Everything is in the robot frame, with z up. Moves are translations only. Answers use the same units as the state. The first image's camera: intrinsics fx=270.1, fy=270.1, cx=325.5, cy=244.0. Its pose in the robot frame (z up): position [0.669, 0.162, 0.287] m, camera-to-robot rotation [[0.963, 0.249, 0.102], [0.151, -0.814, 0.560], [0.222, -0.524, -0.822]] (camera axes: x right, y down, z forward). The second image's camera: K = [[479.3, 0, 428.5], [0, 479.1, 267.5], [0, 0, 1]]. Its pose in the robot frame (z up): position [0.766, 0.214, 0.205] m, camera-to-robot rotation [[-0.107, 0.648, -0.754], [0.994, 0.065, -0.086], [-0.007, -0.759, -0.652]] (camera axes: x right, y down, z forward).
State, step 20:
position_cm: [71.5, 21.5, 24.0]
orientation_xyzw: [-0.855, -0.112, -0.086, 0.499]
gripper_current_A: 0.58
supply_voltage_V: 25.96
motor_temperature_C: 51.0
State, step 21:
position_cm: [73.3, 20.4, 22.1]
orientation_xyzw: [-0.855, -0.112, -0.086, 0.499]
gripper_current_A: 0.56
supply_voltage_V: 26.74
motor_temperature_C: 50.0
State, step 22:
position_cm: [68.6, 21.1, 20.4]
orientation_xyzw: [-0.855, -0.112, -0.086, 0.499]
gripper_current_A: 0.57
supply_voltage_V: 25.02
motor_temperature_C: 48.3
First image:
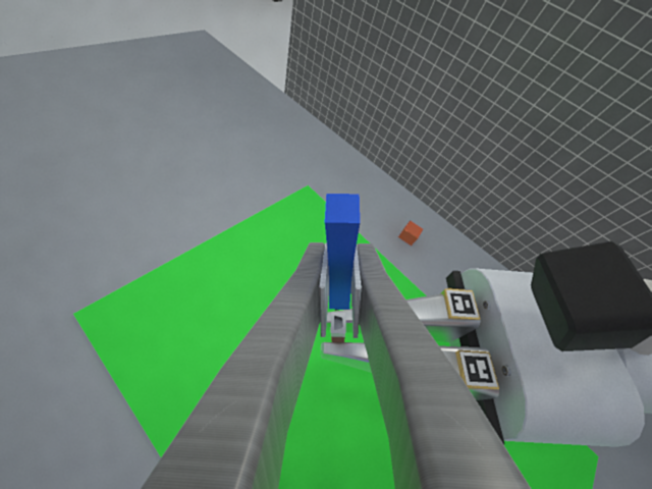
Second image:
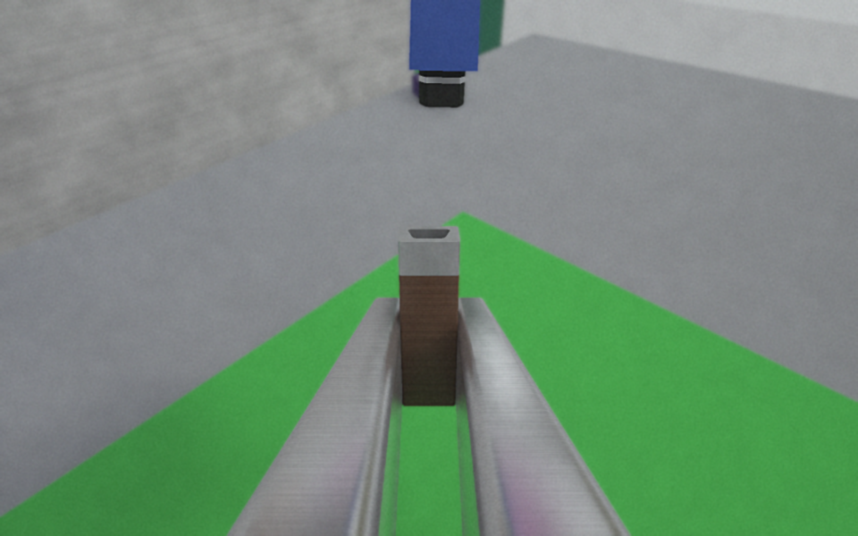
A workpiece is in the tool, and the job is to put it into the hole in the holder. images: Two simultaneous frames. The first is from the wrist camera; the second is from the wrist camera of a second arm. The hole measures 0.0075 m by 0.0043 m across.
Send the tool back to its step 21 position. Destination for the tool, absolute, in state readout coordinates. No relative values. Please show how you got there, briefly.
Now at [68.6, 21.1, 20.4]
Move by [4.7, -0.7, 1.7]
x: 68.6 + 4.7 = 73.3
y: 21.1 - 0.7 = 20.4
z: 20.4 + 1.7 = 22.1
So: [73.3, 20.4, 22.1]
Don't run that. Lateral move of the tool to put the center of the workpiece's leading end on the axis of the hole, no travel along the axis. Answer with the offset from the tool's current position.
[0.0, -0.2, 0.0]
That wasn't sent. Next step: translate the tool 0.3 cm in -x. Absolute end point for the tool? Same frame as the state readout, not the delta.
[68.3, 21.1, 20.4]
